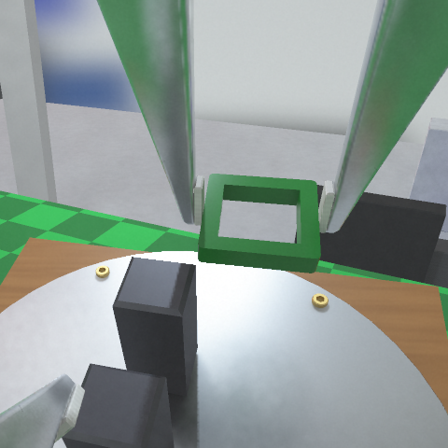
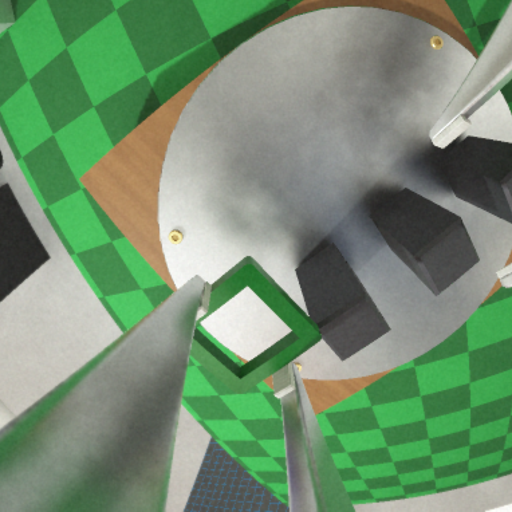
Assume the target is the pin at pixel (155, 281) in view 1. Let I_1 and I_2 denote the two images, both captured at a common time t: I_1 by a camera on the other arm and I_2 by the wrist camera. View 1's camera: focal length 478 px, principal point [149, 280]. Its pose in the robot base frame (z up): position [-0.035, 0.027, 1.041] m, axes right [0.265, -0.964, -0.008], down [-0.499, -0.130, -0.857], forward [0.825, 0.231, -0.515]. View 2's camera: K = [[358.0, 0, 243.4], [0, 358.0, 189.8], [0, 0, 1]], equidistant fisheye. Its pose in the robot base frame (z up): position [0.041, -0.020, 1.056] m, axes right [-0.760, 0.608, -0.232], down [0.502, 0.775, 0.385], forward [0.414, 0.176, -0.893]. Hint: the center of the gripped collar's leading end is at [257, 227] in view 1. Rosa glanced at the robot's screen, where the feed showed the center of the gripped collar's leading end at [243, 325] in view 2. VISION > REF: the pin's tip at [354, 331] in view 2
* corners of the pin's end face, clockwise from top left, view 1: [134, 257], [190, 264], [178, 309], [117, 300]
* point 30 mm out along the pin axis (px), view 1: [145, 201]
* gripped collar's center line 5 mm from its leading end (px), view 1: [259, 215]
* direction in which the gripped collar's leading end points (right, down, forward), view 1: [0.06, 0.64, 0.77]
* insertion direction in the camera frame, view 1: [0.09, 0.67, 0.73]
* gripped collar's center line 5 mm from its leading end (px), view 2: [243, 333]
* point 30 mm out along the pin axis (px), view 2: [382, 391]
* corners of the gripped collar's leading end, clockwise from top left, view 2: [166, 319], [249, 253], [319, 327], [239, 383]
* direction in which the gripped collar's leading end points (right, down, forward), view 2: [-0.01, -0.17, 0.99]
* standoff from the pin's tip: 2.4 mm
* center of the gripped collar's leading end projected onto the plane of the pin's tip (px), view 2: [243, 321]
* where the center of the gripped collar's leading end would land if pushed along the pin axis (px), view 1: [257, 233]
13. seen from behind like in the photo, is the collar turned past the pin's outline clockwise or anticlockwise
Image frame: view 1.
anticlockwise
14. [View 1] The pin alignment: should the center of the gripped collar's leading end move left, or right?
left
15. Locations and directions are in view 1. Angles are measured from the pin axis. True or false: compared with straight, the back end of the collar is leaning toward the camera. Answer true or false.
true
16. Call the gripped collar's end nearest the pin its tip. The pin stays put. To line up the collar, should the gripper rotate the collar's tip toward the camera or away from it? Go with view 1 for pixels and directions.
Rotate the tip 2.6° toward the camera.
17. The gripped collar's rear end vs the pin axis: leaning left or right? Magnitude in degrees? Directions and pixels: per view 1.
2.0° right
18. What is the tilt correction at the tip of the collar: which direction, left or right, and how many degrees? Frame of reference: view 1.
Right, 2.0°
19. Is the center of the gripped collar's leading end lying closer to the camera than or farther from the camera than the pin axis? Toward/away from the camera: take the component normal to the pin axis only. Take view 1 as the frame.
farther
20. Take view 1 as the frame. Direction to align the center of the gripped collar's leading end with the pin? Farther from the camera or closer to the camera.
closer
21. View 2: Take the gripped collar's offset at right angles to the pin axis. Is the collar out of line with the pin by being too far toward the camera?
Yes
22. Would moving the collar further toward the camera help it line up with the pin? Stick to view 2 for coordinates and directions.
No
